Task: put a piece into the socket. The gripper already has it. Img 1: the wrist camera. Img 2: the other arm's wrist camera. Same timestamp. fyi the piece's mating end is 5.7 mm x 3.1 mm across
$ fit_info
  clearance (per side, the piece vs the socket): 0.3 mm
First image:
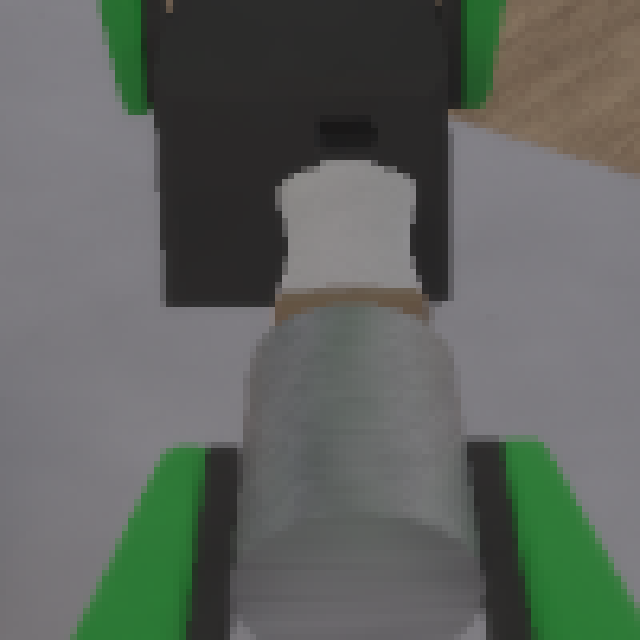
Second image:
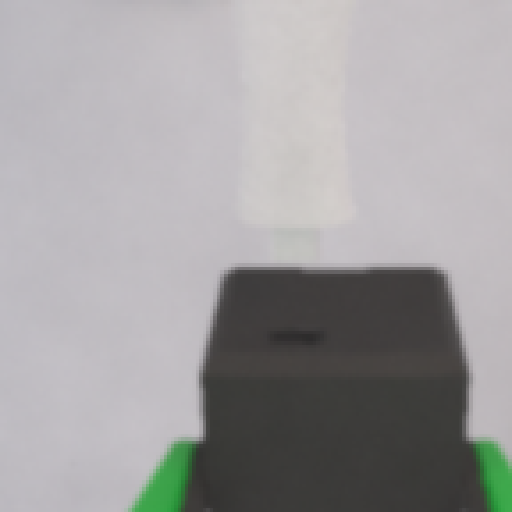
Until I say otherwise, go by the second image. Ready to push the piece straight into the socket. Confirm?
Yes. It's lined up and straight, so push it straight in.
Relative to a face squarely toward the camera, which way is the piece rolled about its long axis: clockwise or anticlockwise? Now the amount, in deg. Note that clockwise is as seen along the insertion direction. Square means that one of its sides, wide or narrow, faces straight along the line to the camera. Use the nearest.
Hard to tell from this view: somewhere between 8 degrees clockwise and 26 degrees anticlockwise. A closer look or another angle would help.
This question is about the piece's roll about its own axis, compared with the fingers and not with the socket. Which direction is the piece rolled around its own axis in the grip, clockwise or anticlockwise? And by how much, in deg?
Can't tell exactly from this view: somewhere between 15 degrees clockwise and 16 degrees anticlockwise. I'd look again from closer, or from another side.
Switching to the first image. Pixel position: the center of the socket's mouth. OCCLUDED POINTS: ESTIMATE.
[345, 135]
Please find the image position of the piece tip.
[346, 174]
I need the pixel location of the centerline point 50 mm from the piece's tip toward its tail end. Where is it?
[353, 424]
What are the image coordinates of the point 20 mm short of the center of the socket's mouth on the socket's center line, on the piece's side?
[347, 211]
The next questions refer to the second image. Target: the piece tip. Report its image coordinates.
[295, 256]
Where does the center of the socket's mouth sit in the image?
[296, 335]
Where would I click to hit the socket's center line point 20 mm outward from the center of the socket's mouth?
[294, 182]
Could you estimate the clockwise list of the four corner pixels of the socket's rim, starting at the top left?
[270, 327], [323, 328], [322, 343], [268, 342]
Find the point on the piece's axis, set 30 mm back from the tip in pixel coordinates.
[292, 5]
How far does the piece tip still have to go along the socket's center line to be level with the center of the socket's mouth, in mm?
10.7 mm
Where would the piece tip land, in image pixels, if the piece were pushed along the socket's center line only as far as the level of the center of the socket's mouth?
[296, 335]
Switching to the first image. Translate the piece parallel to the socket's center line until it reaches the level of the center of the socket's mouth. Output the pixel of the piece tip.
[345, 135]
